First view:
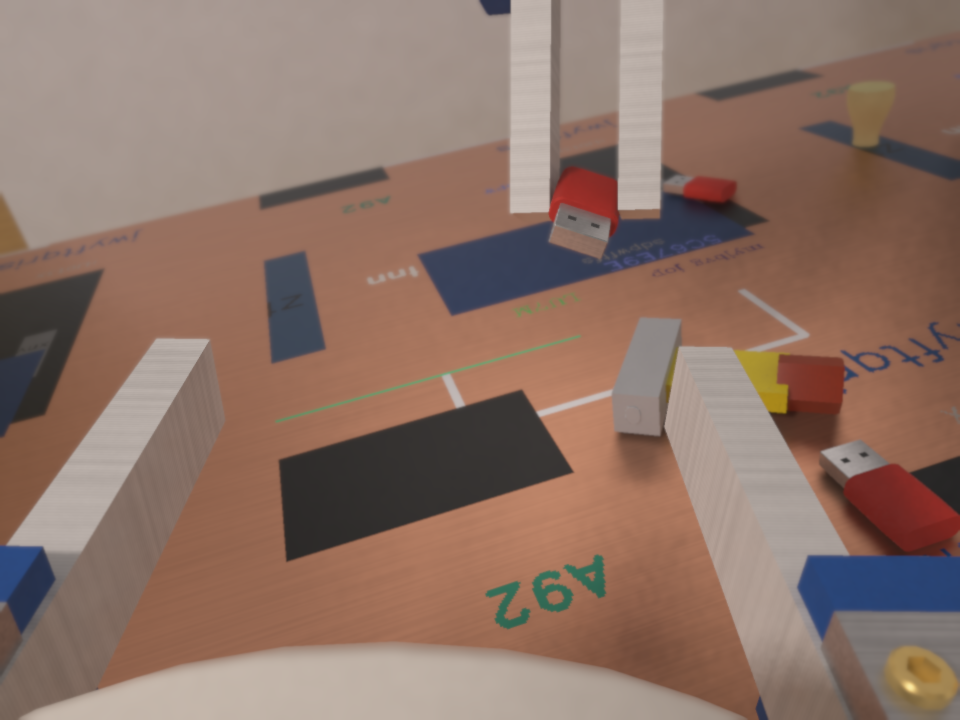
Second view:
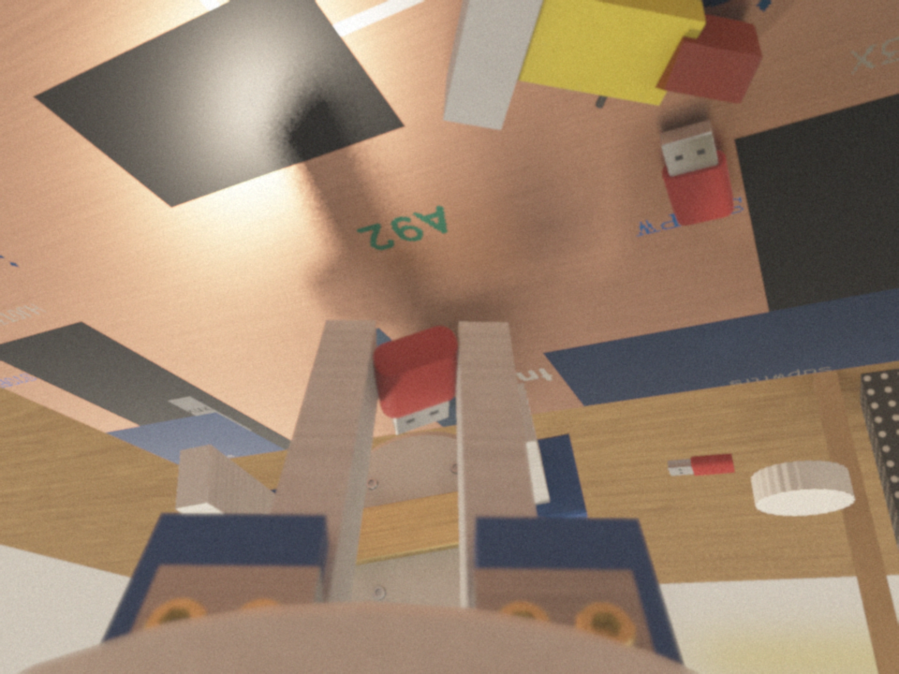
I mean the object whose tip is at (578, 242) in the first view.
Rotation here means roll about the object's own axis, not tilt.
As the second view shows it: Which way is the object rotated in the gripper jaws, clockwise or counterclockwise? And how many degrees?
Counterclockwise, 21°
